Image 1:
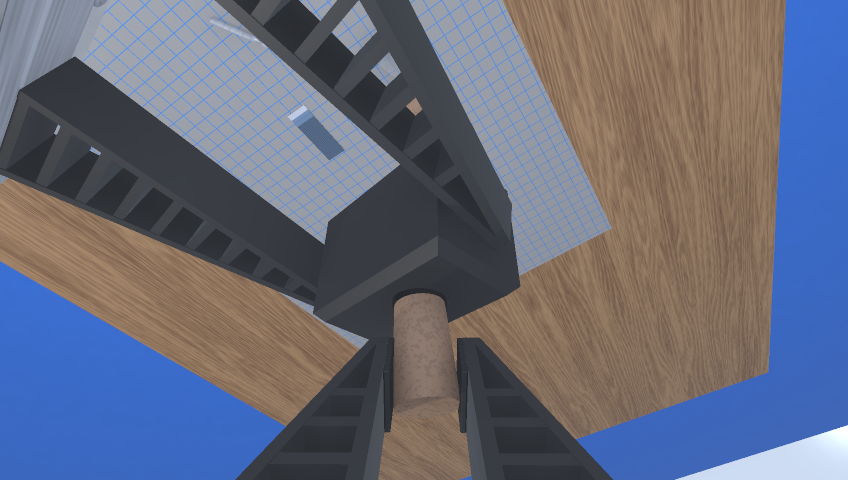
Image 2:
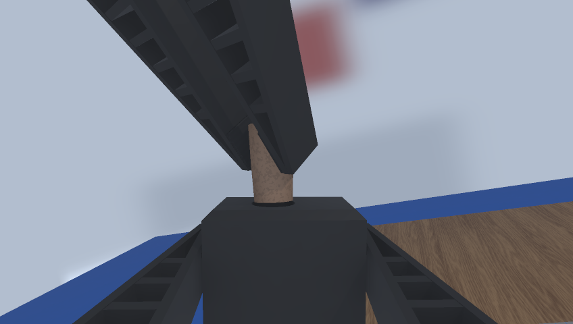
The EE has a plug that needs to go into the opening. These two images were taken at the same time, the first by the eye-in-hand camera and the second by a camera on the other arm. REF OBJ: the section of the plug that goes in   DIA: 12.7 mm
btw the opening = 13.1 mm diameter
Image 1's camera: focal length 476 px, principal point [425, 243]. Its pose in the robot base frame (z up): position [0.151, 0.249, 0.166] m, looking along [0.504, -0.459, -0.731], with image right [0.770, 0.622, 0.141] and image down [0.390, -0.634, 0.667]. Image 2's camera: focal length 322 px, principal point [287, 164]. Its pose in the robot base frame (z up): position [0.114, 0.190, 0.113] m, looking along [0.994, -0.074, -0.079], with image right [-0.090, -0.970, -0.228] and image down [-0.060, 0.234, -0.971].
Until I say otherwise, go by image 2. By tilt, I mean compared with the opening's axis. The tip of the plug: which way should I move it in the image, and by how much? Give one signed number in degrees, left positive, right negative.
2°
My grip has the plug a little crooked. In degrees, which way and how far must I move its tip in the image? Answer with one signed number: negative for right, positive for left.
2°
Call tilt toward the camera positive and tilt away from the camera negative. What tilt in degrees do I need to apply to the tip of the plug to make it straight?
-5°
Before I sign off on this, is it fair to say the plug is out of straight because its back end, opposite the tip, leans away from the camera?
Yes
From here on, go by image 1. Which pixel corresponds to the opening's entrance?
[419, 303]
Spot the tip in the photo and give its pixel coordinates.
[419, 306]
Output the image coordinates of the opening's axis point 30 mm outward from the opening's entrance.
[418, 441]
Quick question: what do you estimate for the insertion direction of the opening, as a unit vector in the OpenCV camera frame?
[0.00, -0.79, 0.61]
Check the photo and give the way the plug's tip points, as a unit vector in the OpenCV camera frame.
[-0.08, -0.81, 0.58]
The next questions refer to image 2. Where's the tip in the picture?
[273, 200]
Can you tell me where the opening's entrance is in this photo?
[273, 203]
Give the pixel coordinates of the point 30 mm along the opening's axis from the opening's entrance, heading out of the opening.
[272, 101]
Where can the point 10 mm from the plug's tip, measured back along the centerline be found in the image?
[272, 167]
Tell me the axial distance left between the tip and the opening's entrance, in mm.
0.6
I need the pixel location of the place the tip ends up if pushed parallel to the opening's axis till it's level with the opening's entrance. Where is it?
[273, 203]
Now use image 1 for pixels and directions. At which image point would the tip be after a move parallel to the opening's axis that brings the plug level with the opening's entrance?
[419, 303]
